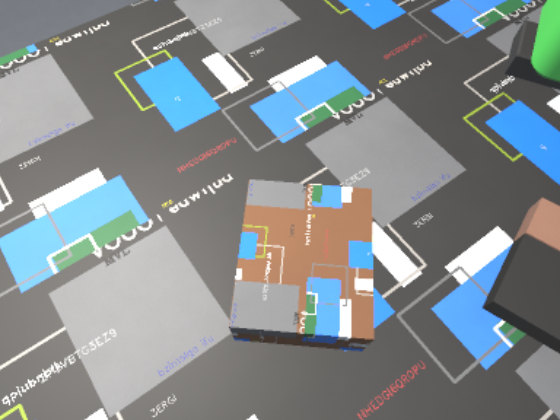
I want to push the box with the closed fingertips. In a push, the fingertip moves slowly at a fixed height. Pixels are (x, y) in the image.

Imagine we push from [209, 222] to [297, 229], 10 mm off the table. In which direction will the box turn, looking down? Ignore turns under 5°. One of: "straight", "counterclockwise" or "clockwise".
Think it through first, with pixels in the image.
In the image, it goes mostly right.
The center of mass is at [304, 263].
The push's line passes above the center of mass.
Pushing right, above the center of mass, turns it clockwise.
Answer: clockwise
